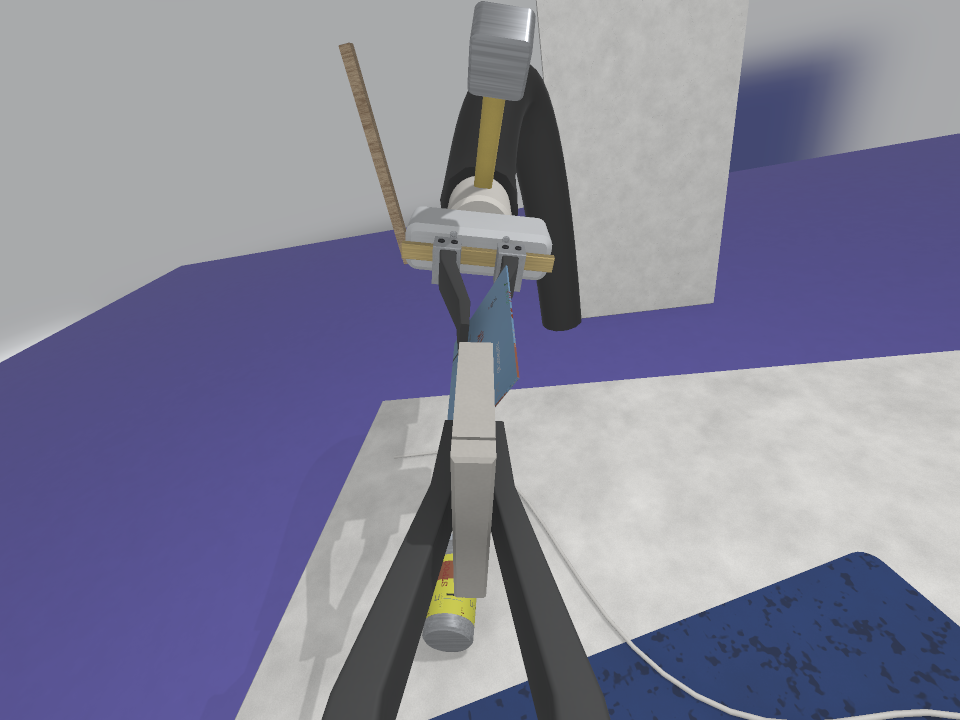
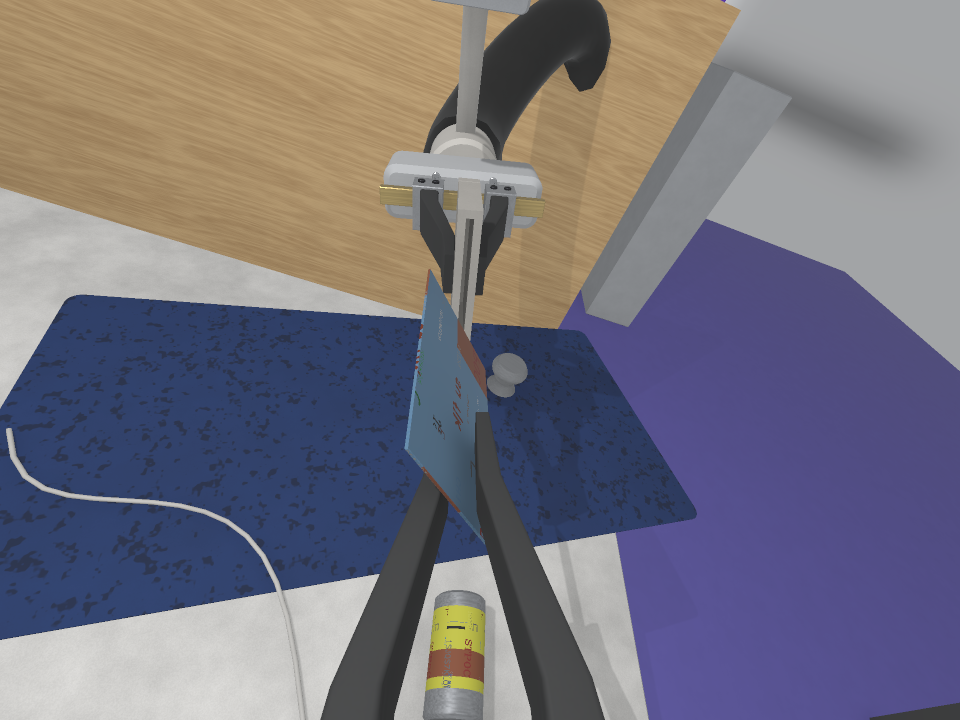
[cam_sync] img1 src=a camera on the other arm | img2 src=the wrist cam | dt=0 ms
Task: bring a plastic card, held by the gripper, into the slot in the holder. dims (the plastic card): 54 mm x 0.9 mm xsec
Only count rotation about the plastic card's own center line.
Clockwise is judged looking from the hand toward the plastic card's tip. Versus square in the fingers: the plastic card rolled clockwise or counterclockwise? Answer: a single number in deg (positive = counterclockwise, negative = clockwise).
24
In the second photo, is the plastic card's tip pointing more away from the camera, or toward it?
away
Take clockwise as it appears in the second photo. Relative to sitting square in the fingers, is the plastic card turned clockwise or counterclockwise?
counterclockwise
